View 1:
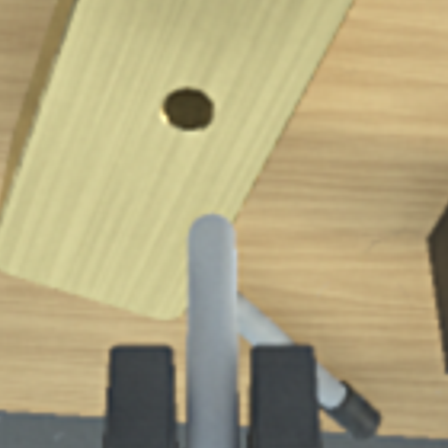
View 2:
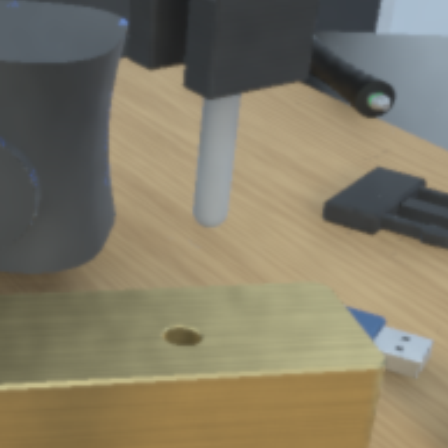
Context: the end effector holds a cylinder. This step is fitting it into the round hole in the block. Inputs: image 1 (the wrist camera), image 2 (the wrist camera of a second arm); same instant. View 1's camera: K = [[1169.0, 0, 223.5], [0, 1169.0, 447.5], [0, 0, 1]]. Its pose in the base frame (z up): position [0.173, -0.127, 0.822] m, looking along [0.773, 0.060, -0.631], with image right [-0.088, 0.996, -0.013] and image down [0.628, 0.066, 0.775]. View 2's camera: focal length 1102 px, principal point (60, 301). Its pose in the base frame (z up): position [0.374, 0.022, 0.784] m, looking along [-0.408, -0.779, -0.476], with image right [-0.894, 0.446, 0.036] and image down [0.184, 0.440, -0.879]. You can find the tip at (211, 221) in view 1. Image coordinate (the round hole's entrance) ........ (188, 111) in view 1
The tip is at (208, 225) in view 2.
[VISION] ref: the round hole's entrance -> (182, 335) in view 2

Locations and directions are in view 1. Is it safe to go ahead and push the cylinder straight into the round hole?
Not yet. Shift the cylinder 3.8 mm left. Then push it straight in.
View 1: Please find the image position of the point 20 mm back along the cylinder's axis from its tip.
(212, 336)
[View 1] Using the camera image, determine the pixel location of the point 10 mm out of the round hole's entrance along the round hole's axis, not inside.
(185, 154)
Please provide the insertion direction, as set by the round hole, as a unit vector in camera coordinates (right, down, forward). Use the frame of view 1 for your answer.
[0.01, -0.78, 0.63]
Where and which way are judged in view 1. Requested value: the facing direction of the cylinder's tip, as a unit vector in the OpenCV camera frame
[-0.01, -0.79, 0.61]
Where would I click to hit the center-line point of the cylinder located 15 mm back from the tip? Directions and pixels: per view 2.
(217, 145)
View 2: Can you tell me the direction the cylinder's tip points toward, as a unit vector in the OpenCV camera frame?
[-0.02, 0.86, 0.51]
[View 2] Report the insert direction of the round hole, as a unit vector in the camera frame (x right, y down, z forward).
[-0.04, 0.88, 0.48]
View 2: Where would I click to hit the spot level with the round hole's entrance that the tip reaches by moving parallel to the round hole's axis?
(195, 344)
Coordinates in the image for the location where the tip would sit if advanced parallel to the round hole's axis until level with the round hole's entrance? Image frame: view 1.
(215, 110)
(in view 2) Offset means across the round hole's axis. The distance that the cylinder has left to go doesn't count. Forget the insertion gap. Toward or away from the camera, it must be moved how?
Away from the camera
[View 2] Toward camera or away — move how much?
2.8 mm away from the camera.
